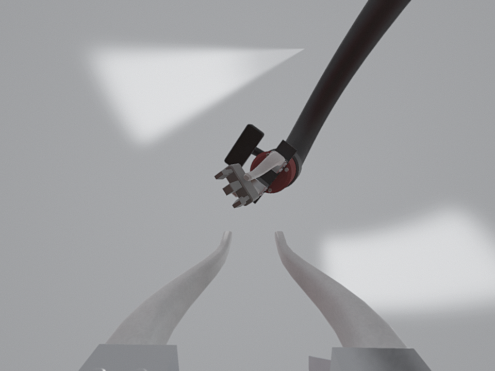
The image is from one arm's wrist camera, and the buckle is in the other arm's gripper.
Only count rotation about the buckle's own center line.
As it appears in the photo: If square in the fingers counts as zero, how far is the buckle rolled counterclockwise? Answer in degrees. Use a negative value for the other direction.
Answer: -19
